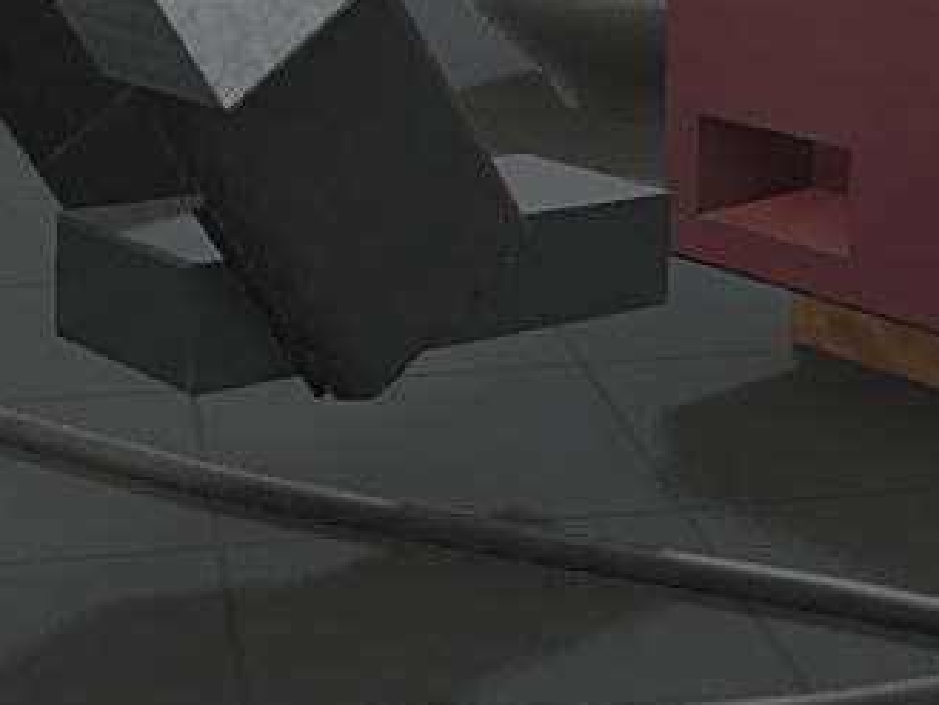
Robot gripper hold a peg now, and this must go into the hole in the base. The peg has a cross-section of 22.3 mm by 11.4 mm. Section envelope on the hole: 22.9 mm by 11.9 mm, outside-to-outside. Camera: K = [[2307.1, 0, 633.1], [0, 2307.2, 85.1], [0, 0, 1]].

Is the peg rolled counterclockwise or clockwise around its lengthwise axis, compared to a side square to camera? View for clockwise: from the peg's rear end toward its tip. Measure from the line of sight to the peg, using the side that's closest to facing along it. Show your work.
Across its tip, its midline runs from [595, 274] to [600, 176]
Square to the camera, that would run from [605, 275] to [589, 176]
So it's rolled about 17° clockwise
Final answer: Clockwise
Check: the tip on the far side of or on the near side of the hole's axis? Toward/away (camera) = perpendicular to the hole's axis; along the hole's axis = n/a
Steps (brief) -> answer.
Tip at [597, 226], hole at [770, 183]
Gap along the axis ≈ 26.6 mm
Pushed straight in, it lands at [776, 184]
Its miss has a component of 5.3 px to the near side
Scale that way ≈ 6.45 px/mm
Offset = 5.3 / 6.45 = 0.8 mm
Final answer: Near side
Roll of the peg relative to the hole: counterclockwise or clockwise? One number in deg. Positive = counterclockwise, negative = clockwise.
1
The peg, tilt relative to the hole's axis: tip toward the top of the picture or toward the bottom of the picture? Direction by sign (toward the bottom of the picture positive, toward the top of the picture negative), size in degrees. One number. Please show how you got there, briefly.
Tip at [597, 226]
50 mm back along its center line: [175, 292]
If it were straight, that would be at [175, 323]
The difference has a component of 29.9 px toward the top of the picture
At about 11.45 px/mm, that's 29.9 / 11.45 = 2.6 mm
Its rear end leans asin(2.6 / 50) = 3° that way, so its tip points toward the bottom of the picture
Final answer: 3
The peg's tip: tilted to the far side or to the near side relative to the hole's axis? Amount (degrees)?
Far side, 1°
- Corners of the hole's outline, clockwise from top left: [698, 113], [850, 149], [846, 257], [696, 215]
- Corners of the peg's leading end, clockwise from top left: [532, 158], [672, 195], [667, 297], [528, 254]
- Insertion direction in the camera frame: [0.73, -0.13, 0.67]
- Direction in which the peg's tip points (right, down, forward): [0.73, -0.08, 0.68]
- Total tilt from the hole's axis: 3°
